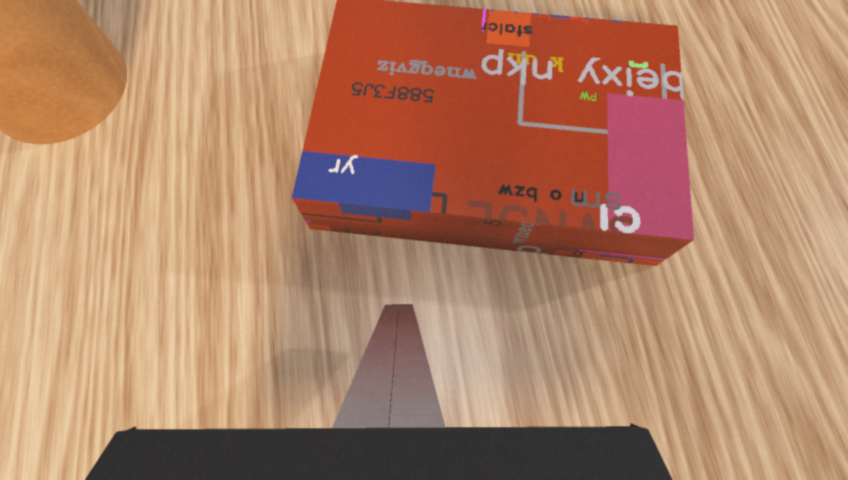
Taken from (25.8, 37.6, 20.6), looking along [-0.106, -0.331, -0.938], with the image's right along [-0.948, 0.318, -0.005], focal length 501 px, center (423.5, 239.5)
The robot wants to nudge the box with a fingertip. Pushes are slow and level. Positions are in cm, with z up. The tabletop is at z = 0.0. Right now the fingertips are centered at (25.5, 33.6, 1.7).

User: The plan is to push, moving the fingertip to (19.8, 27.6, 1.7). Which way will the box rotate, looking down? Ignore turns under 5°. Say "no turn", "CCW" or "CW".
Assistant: no turn
